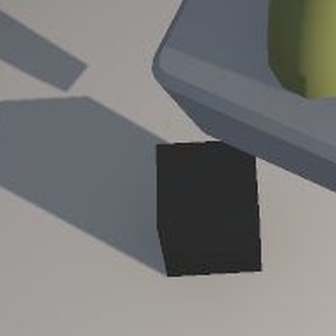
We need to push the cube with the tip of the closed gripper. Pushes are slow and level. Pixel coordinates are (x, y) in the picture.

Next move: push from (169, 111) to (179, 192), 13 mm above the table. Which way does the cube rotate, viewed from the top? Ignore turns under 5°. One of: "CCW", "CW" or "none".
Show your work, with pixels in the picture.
In the picture, it goes mostly down.
The center of mass is at (210, 209).
The push's line passes left of the center of mass.
Pushing down, left of the center of mass, turns it counterclockwise.
Answer: CCW
